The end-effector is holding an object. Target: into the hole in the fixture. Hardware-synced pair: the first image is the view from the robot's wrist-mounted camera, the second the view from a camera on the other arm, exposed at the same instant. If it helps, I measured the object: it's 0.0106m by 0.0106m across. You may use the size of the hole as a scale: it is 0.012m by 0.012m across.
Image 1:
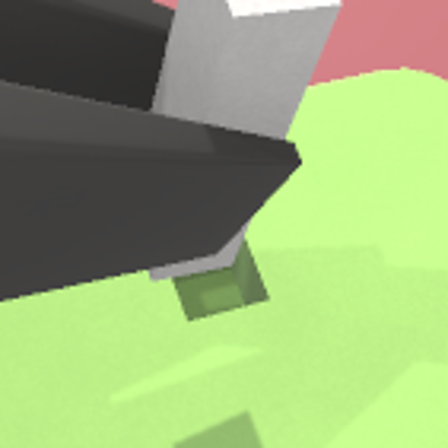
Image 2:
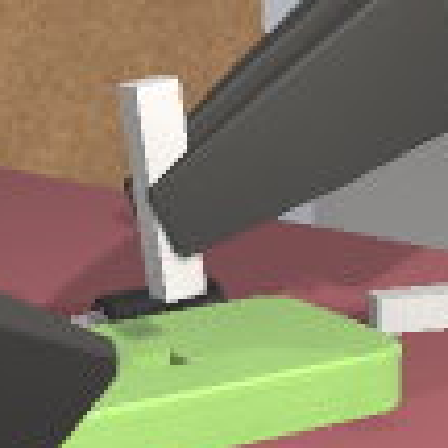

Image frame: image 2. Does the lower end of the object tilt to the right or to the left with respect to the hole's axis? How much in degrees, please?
5.2 degrees right
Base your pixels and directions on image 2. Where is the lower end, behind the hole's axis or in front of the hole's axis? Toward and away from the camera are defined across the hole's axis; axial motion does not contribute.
behind
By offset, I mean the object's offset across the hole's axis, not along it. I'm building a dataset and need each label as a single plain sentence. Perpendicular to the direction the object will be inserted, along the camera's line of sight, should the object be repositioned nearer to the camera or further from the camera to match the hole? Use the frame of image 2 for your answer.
It should be repositioned nearer to the camera.
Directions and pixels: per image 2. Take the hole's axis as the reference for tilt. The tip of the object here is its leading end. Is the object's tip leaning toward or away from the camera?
It's leaning away from the camera.
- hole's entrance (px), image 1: (214, 273)
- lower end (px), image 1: (179, 237)
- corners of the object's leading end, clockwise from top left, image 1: (127, 209), (205, 195), (231, 265), (151, 281)
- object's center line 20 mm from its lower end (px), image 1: (209, 146)
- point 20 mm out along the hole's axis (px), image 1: (230, 197)
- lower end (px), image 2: (177, 293)
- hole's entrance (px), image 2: (158, 360)
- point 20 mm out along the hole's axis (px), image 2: (153, 279)
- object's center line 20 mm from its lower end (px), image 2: (165, 210)
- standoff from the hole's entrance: 15 mm
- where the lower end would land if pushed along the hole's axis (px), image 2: (180, 354)
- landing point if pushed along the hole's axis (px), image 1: (171, 293)
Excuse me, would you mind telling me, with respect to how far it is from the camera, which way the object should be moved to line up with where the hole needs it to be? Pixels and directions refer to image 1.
Farther from the camera
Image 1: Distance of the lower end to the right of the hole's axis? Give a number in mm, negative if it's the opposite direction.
-5
